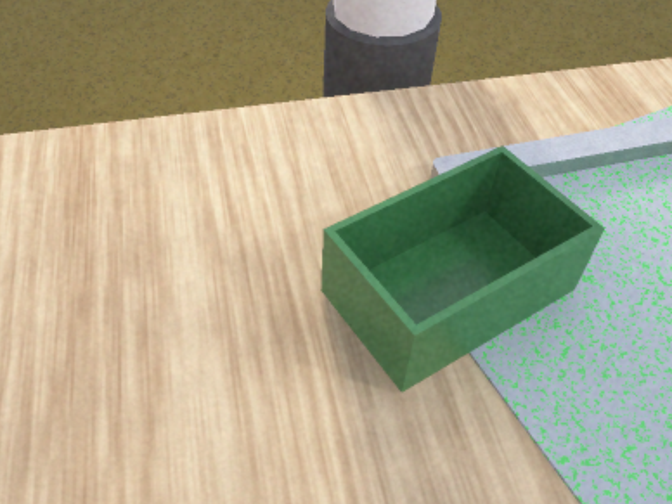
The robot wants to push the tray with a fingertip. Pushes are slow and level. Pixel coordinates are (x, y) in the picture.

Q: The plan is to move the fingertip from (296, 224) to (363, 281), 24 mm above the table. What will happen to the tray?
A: It slides, and turns counterclockwise by about 15° (seen from above).
